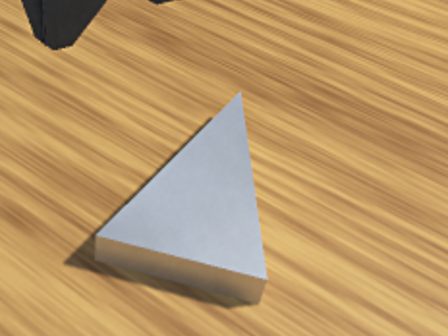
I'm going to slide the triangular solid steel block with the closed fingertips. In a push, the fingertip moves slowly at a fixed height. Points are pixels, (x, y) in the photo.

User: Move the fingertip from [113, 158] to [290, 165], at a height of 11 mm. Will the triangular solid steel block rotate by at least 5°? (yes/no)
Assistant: yes

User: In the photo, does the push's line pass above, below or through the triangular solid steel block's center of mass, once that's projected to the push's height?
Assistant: Above it

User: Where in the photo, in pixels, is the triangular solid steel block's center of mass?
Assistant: [200, 206]
